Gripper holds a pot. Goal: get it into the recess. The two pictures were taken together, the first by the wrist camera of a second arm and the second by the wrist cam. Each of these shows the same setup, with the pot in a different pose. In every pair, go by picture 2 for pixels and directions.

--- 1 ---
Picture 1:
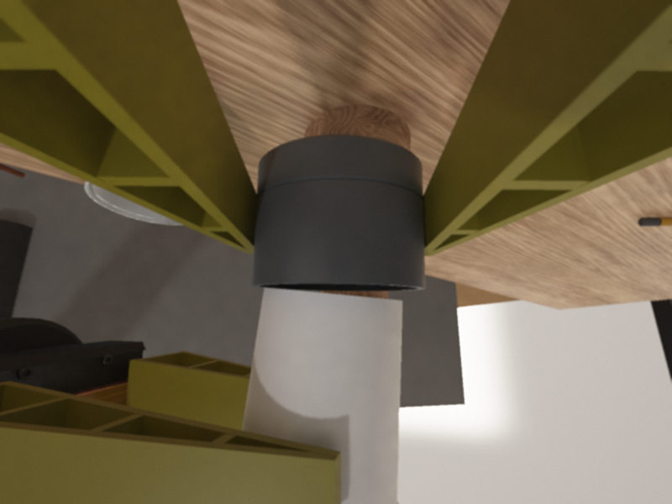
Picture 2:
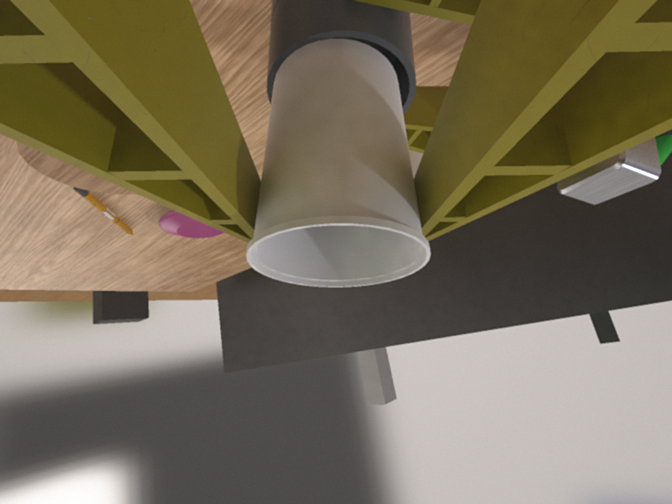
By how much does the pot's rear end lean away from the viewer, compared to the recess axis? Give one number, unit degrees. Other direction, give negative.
-4.6

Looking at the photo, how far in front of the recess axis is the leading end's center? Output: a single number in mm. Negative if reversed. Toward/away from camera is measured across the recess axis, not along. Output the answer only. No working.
2.4

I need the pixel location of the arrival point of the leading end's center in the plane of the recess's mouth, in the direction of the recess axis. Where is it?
(335, 91)

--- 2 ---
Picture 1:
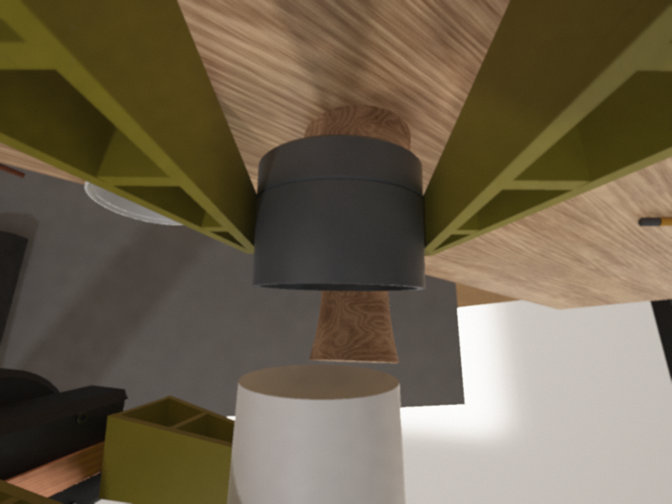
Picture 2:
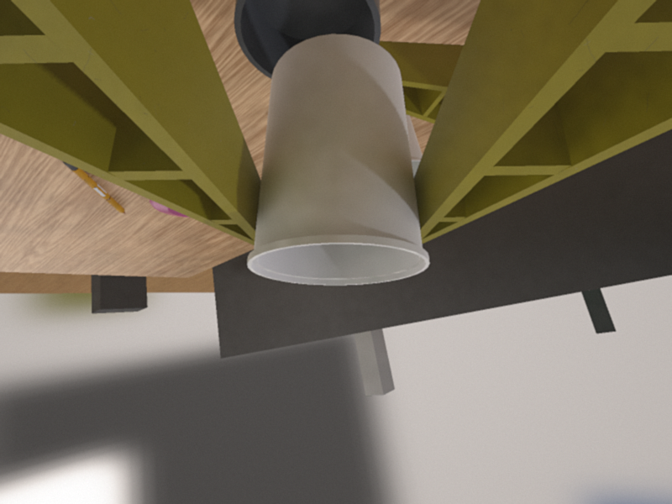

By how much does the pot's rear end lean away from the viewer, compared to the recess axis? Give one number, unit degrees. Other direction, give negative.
0.0

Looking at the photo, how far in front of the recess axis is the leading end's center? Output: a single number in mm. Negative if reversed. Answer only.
2.8

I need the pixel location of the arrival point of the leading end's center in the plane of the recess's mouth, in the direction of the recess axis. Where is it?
(335, 31)
